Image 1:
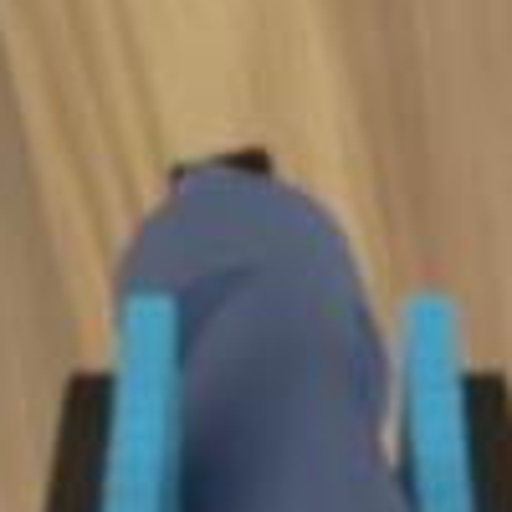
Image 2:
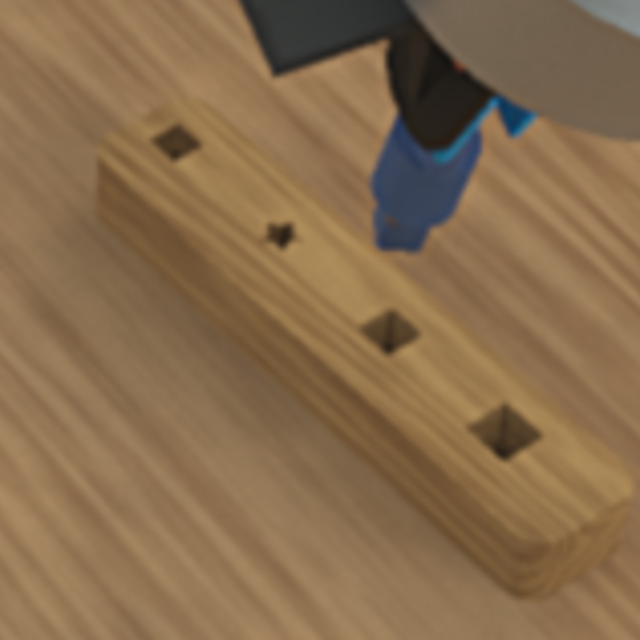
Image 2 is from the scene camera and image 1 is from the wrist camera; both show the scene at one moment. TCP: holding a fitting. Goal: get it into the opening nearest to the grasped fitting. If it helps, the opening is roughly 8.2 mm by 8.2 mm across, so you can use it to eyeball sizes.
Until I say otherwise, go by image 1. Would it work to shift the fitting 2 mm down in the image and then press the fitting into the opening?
No. Tilt the fitting's rear end 3 degrees left and 12 degrees up in the image, pivoting on its tip. Twist it 36 degrees counterclockwise, as seen from its rear end. Then make that move, and slide it straight in.
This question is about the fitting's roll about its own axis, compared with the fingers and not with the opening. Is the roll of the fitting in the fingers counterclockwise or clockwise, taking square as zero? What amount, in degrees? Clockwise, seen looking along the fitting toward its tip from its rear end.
24 degrees clockwise
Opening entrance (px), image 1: (228, 207)
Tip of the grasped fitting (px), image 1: (224, 226)
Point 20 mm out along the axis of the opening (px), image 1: (228, 244)
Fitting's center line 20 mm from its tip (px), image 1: (245, 344)
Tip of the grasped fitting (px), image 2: (396, 232)
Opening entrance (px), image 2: (390, 331)
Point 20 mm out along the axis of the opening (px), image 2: (401, 249)
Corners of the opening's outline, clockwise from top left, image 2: (356, 327), (392, 306), (424, 334), (388, 356)
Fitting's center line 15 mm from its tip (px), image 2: (418, 180)
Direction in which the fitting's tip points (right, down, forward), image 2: [-0.21, 0.52, 0.83]
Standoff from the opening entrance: 23 mm
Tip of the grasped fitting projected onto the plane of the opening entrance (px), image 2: (384, 325)
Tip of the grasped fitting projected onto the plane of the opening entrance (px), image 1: (224, 186)
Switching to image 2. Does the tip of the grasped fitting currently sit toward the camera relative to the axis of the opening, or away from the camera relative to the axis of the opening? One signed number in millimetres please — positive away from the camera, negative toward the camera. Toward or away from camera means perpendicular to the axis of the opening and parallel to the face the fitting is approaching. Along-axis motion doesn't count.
1
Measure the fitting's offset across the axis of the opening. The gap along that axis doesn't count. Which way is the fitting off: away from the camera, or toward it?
away
